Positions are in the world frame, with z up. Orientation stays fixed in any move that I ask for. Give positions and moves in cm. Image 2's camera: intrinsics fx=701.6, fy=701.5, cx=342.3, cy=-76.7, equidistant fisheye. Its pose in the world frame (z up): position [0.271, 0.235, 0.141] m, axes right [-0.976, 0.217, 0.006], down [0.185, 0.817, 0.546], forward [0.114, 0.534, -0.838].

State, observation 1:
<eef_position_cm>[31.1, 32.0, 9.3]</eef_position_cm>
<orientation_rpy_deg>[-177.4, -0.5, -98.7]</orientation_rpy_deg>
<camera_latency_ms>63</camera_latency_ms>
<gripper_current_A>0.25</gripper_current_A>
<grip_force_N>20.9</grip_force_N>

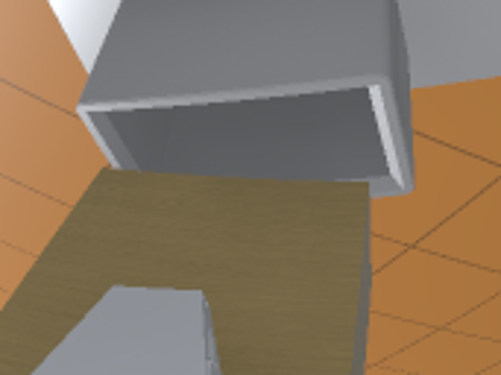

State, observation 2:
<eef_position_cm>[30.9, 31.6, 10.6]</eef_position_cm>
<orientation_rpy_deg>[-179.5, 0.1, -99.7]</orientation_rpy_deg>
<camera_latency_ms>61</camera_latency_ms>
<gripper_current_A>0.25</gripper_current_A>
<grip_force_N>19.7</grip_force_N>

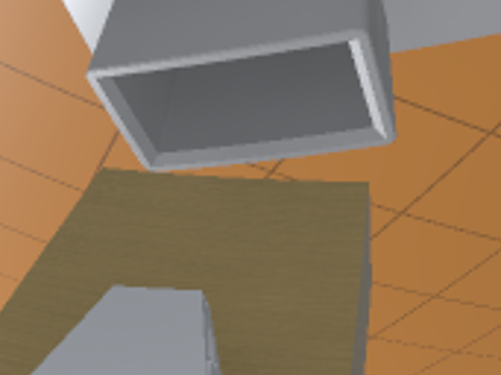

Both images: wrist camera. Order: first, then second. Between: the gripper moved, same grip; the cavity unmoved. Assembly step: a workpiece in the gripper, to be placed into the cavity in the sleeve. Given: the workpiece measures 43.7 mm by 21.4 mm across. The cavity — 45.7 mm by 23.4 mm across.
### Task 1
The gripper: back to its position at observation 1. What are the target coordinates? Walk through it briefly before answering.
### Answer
Now at [30.9, 31.6, 10.6]
Move by [0.2, 0.4, -1.3]
x: 30.9 + 0.2 = 31.1
y: 31.6 + 0.4 = 32.0
z: 10.6 - 1.3 = 9.3
Answer: [31.1, 32.0, 9.3]
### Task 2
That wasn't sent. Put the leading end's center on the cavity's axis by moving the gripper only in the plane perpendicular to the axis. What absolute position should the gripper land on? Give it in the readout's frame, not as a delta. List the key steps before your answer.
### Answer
Now at [30.9, 31.6, 10.6]
Move by [0.1, -0.1, 0.0]
x: 30.9 + 0.1 = 31.0
y: 31.6 - 0.1 = 31.5
z: 10.6 + 0.0 = 10.6
Answer: [31.0, 31.5, 10.6]
